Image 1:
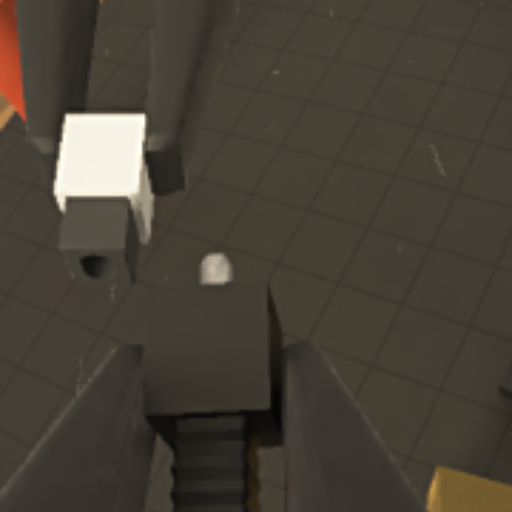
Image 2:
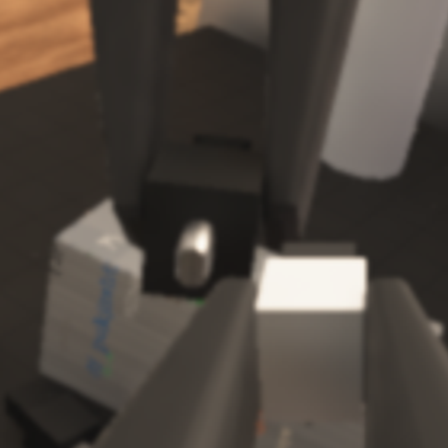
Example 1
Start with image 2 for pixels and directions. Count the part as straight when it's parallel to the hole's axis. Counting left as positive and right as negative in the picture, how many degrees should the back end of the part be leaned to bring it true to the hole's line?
-2°

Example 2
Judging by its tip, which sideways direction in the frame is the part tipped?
Right

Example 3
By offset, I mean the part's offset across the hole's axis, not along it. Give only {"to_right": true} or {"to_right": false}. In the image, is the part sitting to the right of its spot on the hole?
{"to_right": false}

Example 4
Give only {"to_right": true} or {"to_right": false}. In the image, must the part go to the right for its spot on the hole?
{"to_right": true}

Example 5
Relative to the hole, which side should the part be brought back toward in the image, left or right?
Right
